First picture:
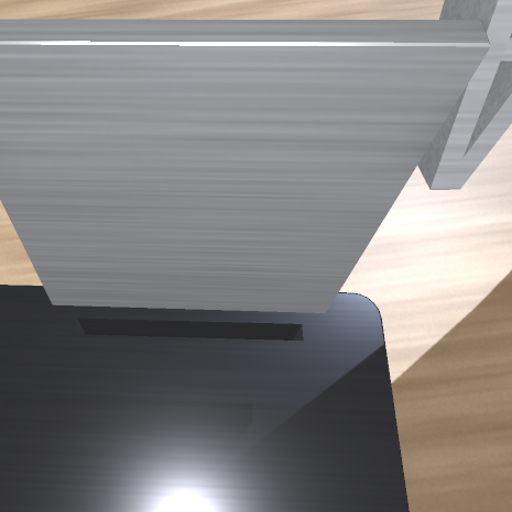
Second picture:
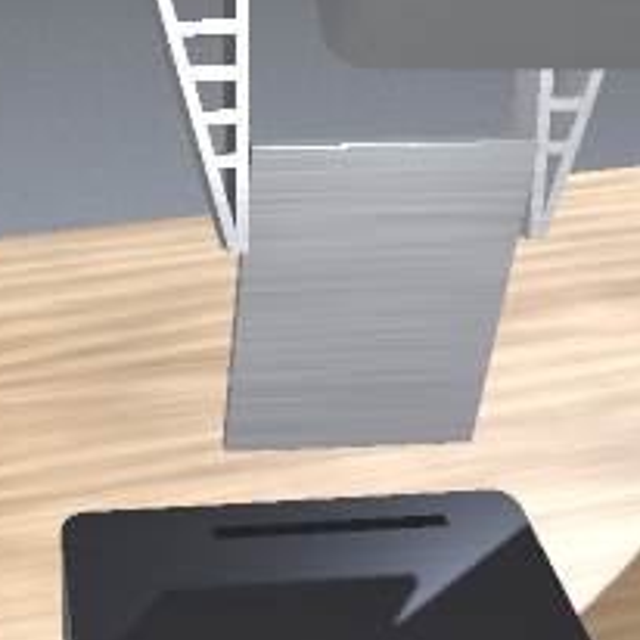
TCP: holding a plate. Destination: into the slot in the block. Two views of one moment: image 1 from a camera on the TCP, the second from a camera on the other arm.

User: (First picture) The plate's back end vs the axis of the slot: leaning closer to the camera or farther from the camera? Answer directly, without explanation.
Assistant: Farther
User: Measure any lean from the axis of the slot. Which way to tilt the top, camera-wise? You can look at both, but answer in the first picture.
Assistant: Toward the camera.
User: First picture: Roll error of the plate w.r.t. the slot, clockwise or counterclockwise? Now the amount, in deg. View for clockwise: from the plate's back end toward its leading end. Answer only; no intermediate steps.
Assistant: 0.0°
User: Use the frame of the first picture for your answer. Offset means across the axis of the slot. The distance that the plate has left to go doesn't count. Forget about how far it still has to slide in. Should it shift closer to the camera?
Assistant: No
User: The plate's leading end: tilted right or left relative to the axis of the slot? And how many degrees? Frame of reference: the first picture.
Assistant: Left, 0.7°
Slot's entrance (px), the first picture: [187, 329]
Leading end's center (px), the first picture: [187, 301]
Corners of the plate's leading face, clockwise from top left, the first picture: [55, 289], [323, 296], [325, 313], [52, 305]
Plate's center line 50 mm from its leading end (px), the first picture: [195, 109]
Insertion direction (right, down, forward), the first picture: [0.05, 0.46, 0.89]
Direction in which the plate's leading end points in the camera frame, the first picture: [0.04, 0.49, 0.87]
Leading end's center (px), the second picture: [347, 443]
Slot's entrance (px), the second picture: [331, 526]
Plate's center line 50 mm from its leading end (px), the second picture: [386, 197]
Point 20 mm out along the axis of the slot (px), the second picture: [343, 447]
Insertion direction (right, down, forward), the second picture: [-0.01, 0.76, 0.65]
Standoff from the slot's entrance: 22.7 mm
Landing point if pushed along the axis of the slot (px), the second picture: [333, 533]
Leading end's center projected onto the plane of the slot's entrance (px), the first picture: [187, 338]
